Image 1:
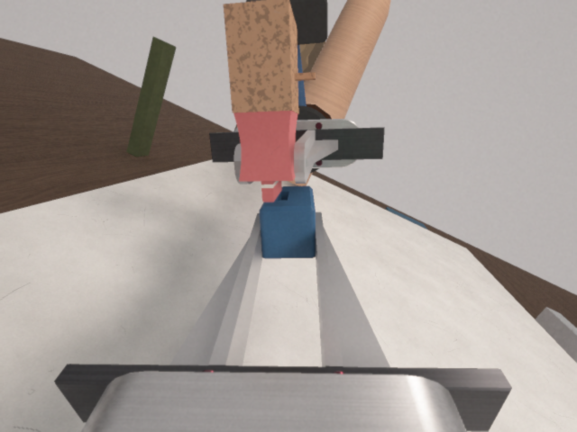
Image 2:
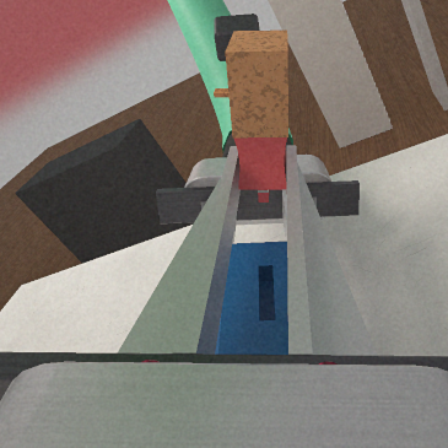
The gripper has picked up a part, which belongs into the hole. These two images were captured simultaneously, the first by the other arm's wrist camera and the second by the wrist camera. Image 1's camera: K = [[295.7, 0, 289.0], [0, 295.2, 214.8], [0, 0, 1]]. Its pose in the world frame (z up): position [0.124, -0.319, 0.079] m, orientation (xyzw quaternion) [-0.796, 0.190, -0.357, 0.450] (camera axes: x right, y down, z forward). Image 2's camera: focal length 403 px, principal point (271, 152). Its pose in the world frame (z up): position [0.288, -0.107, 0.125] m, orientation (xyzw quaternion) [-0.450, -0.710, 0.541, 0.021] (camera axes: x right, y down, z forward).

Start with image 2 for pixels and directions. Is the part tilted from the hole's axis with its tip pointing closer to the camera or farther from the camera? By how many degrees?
0.0 deg
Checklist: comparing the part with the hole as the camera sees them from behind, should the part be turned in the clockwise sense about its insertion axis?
No
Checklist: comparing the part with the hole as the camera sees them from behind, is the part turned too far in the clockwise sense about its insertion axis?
Yes
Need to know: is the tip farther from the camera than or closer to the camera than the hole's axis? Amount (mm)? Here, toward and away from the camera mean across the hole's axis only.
47.1 mm farther
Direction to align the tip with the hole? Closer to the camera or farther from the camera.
Closer
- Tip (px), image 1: (273, 195)
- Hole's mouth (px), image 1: (283, 195)
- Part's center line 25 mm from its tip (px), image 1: (269, 132)
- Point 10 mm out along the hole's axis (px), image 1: (283, 178)
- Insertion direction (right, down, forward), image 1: [0.03, 0.96, 0.28]
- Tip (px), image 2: (264, 187)
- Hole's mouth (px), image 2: (266, 291)
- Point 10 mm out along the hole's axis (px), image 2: (265, 270)
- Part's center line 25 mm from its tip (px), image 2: (262, 136)
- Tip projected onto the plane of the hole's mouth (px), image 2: (265, 206)
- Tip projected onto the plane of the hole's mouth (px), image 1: (274, 220)
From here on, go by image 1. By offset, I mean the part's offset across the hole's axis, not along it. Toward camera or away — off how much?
46.8 mm toward the camera.
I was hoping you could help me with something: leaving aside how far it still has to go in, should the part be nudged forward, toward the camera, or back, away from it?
back
